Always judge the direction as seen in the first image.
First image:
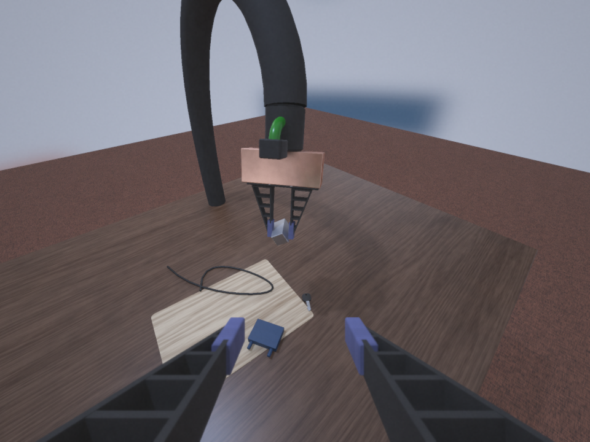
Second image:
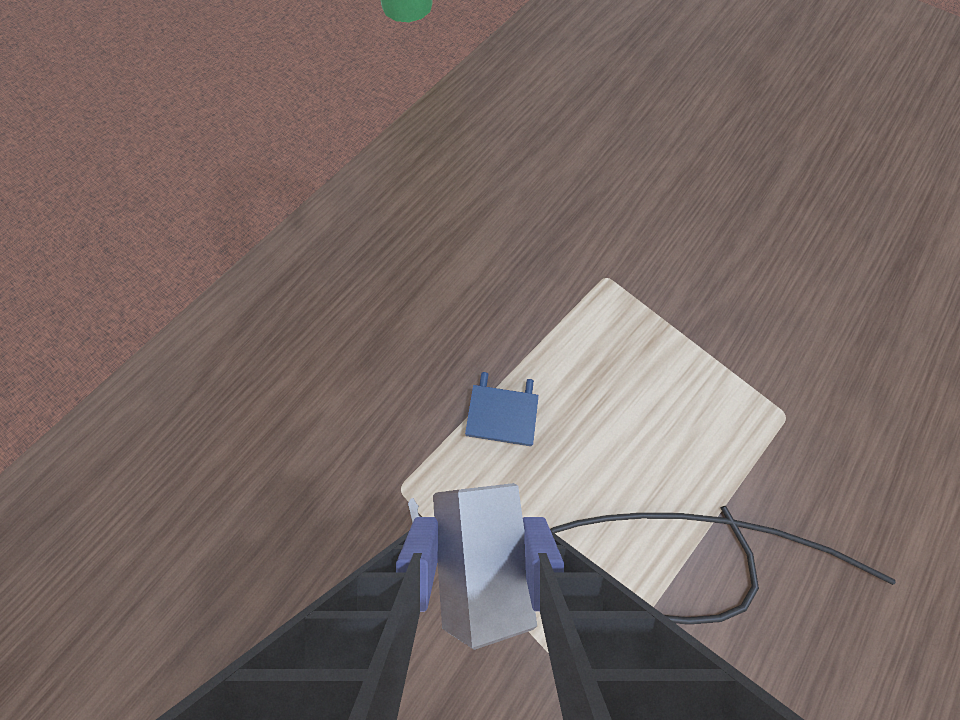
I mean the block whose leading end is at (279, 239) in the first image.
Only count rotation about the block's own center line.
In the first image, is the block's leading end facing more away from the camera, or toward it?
Toward
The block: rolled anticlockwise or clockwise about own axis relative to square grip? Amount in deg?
Anticlockwise, 27°
